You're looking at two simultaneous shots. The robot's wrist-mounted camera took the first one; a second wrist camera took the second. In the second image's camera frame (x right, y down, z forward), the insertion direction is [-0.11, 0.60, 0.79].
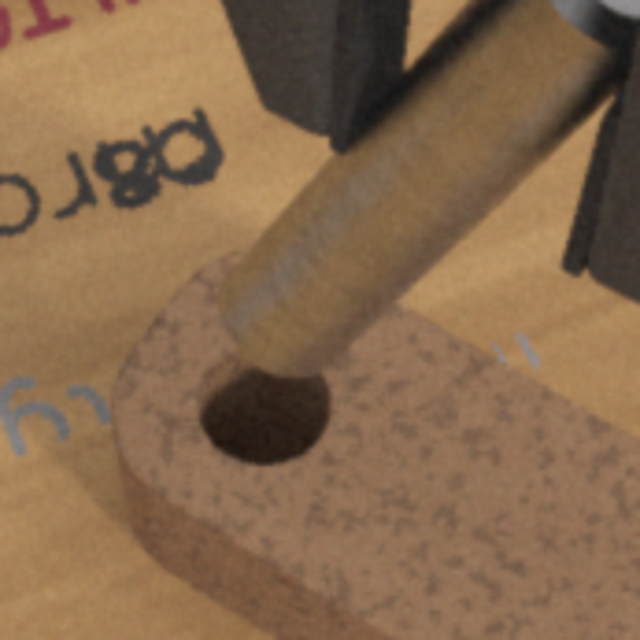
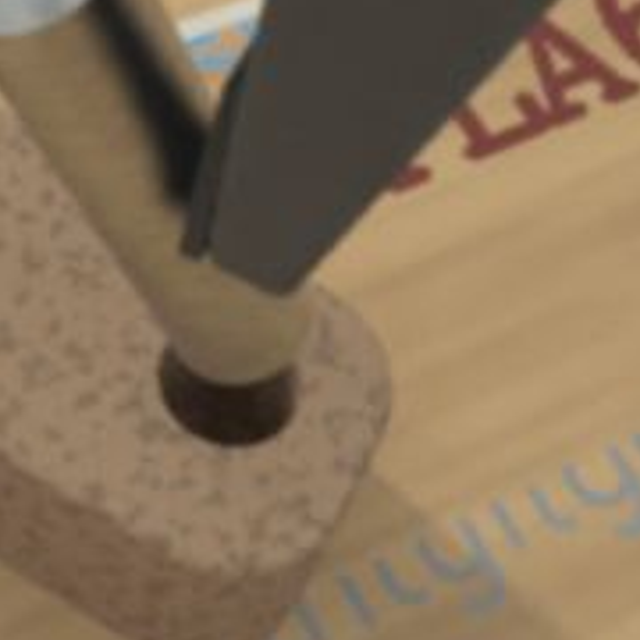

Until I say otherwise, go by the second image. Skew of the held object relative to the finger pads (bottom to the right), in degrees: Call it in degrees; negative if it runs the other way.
20
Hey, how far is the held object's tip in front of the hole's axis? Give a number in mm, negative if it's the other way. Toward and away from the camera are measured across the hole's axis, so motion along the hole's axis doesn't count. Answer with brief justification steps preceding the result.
The second image: bottom at (246, 321), hole at (229, 379)
The first image: bottom at (274, 323), hole at (264, 403)
Let g be the gap along the axis, d the offset away from the second image's camera, and s the offset to the right in the second image
s ≈ -0.2 mm
In the second image it looks 4.1 mm out along the axis: 0.46 g + 0.89 d = 4.1
In the first image it looks 6.1 mm out along the axis: 0.42 g - 0.84 d + 0.35 s = 6.1
Solving: g = 11.8 mm, d = -1.5 mm
Answer: 1.5
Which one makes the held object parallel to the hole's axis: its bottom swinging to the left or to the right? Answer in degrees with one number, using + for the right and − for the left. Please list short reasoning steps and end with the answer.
Bottom at (246, 321)
30 mm back along its center line: (118, 108)
If it were straight, that would be at (329, 83)
The difference has a component of 189.6 px to the left
At about 17.12 px/mm, that's 189.6 / 17.12 = 11.1 mm
Its tail end leans asin(11.1 / 30) = 22° that way, so its bottom points to the right
Answer: -22
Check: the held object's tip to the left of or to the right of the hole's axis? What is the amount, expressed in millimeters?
left, 0.2 mm
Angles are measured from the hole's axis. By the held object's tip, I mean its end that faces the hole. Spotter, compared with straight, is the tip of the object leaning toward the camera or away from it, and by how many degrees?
Away from the camera, 10°
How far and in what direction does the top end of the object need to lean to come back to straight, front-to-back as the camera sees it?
10° away from the camera
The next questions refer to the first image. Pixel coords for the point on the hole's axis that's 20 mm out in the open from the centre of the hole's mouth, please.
(264, 286)
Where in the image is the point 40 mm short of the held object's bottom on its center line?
(547, 40)
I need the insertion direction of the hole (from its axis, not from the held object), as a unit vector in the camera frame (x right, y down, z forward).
[-0.11, 0.60, 0.79]
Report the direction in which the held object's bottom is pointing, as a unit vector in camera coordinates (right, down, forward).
[-0.50, 0.55, 0.67]
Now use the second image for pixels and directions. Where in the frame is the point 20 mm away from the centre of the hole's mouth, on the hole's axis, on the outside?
(275, 247)
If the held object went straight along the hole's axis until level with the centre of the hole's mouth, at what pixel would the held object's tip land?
(221, 395)
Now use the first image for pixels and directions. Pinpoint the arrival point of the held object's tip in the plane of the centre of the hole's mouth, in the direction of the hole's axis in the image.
(273, 389)
